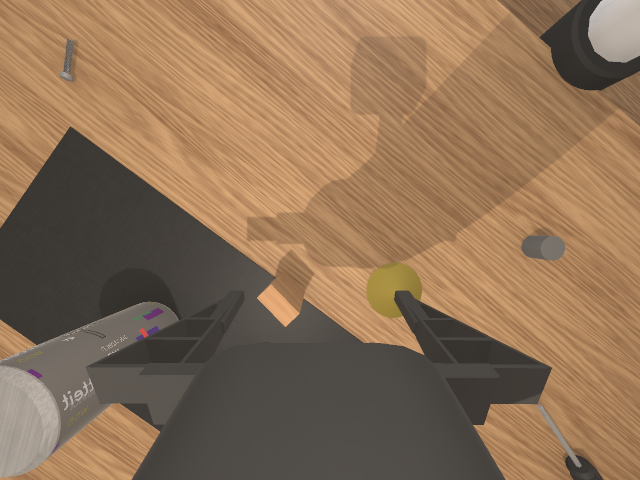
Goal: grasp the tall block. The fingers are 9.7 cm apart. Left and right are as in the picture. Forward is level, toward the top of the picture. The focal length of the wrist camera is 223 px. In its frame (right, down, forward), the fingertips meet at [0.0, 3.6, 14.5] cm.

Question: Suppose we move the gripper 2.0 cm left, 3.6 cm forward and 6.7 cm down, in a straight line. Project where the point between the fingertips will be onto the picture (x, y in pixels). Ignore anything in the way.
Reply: [298, 236]

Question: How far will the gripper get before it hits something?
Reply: All the way
